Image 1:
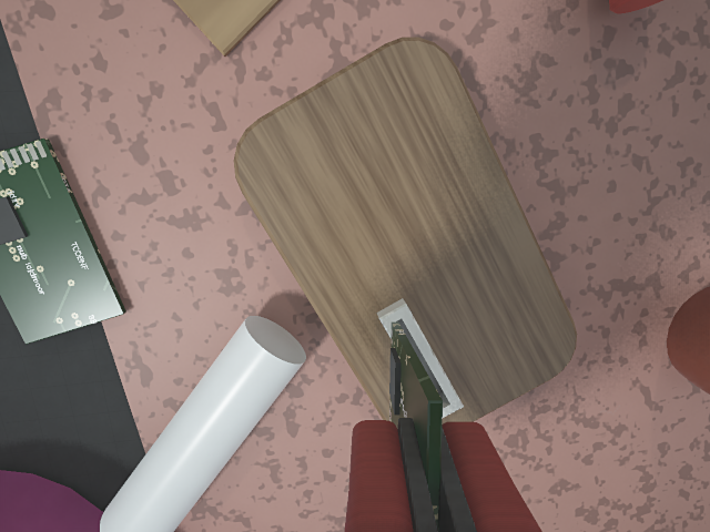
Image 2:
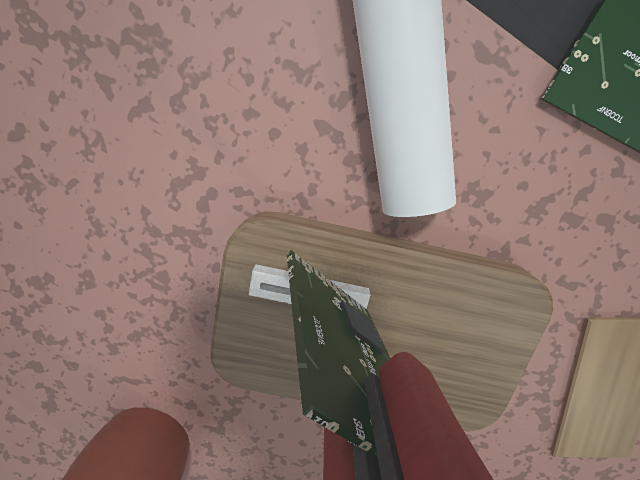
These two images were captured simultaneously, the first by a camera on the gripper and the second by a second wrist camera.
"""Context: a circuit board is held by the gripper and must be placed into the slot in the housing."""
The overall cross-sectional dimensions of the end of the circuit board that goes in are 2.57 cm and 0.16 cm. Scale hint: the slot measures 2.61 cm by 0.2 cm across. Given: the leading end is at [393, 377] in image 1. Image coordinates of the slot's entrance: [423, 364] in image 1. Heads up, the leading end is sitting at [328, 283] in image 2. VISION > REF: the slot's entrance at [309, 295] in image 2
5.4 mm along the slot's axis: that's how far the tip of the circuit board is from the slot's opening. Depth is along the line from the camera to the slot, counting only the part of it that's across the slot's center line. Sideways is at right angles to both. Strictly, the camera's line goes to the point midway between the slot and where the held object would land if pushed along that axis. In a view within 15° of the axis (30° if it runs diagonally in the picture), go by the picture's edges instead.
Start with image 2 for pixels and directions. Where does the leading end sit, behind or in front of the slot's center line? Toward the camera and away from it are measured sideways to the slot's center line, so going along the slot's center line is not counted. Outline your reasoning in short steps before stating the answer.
Image 2: leading end at [328, 283], slot at [309, 295]
Image 1: leading end at [393, 377], slot at [423, 364]
Let g be the gap along the axis, d the offset away from image 2's camera, and s the offset to the right in image 2
s ≈ 4.8 mm
In image 2 it looks -3.5 mm out along the axis: 0.47 g + 0.88 d - 0.05 s = -3.5
In image 1 it looks -0.5 mm out along the axis: 0.49 g - 0.14 d - 0.86 s = -0.5
Solving: g = 5.5 mm, d = -6.6 mm
Answer: In front

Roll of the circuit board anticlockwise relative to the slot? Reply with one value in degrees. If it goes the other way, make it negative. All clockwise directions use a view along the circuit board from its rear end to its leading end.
-31

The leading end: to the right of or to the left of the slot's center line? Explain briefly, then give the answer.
Leading end at [328, 283], slot at [309, 295]
Gap along the axis ≈ 5.4 mm
Pushed straight in, it lands at [328, 274]
Its miss has a component of 18.3 px to the right
Scale that way ≈ 3.86 px/mm
Offset = 18.3 / 3.86 = 4.7 mm
Answer: Right

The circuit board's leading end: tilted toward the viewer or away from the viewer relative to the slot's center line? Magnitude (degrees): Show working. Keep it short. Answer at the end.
Leading end at [328, 283]
30 mm back along its center line: [357, 371]
If it were straight, that would be at [328, 366]
The difference has a component of 4.9 px away from the viewer
At about 5.21 px/mm, that's 4.9 / 5.21 = 0.9 mm
Its rear end leans asin(0.9 / 30) = 2° that way, so its leading end points toward the viewer
Answer: 2 degrees toward
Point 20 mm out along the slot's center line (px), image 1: [449, 411]
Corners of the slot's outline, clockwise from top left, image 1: [394, 322], [401, 318], [450, 404], [443, 408]
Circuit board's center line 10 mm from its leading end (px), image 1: [398, 394]
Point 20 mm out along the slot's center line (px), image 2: [303, 341]
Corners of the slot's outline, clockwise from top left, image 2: [260, 282], [358, 302], [356, 309], [259, 289]
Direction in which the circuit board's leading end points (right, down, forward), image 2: [-0.13, -0.35, 0.93]
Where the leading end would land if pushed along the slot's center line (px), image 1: [389, 367]
